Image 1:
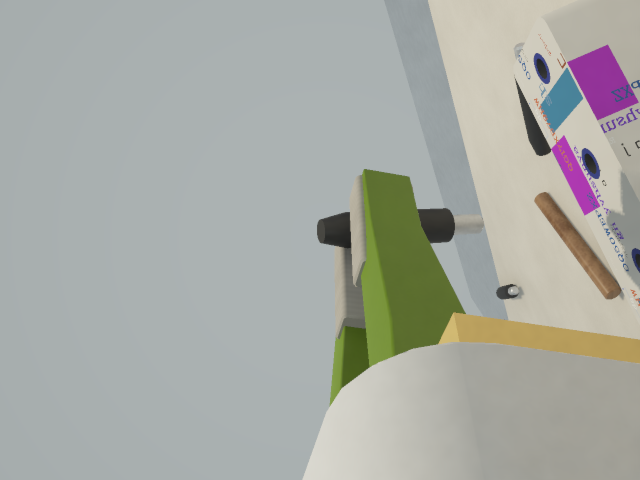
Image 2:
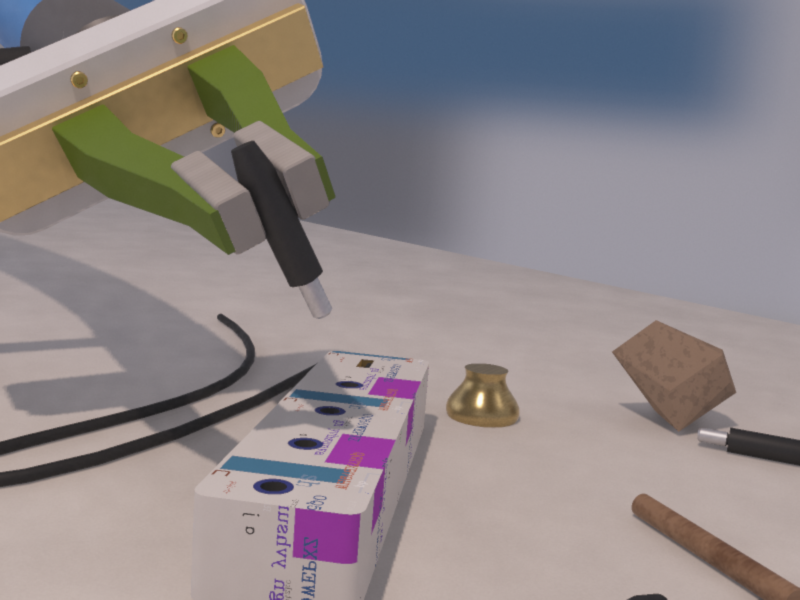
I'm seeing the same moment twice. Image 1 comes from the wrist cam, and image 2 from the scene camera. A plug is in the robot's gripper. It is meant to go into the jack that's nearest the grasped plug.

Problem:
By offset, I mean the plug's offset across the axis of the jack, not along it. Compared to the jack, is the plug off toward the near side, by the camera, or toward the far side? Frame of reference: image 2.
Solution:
Toward the far side, 2.4 mm.
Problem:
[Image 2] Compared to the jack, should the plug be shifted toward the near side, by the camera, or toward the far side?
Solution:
Toward the near side, 2.4 mm.
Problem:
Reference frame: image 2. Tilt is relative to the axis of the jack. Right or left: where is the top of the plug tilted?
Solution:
left
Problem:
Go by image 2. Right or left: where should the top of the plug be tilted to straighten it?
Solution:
right
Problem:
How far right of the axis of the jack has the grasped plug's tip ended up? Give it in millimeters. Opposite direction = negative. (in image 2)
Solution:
2.7
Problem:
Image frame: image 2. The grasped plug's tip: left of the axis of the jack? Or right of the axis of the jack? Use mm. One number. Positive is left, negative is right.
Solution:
-2.7
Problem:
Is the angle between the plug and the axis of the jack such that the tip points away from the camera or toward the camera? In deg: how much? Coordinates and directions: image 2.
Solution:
11° away
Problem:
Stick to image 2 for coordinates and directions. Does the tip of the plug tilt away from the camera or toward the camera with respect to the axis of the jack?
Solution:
Away
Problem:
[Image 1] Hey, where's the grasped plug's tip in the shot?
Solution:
x=480, y=223
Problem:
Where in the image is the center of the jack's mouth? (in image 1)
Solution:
x=590, y=163
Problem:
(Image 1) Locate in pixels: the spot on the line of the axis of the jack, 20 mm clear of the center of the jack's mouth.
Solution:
x=523, y=192
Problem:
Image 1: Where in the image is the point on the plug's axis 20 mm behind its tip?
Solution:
x=416, y=226
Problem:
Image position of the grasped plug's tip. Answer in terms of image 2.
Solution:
x=323, y=314
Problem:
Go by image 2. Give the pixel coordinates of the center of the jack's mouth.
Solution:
x=305, y=443
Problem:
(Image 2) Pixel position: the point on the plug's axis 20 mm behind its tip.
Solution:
x=291, y=246
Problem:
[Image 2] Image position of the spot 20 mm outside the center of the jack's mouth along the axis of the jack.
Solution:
x=309, y=369
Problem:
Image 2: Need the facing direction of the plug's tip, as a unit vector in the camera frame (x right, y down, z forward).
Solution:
[0.38, 0.85, 0.36]
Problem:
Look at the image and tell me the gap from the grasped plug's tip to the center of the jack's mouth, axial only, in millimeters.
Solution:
34.0
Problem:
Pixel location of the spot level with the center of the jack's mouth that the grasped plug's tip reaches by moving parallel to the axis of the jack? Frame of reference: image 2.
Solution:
x=316, y=441
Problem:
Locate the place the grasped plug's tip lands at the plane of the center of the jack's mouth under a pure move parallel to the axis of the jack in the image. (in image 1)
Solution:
x=593, y=175
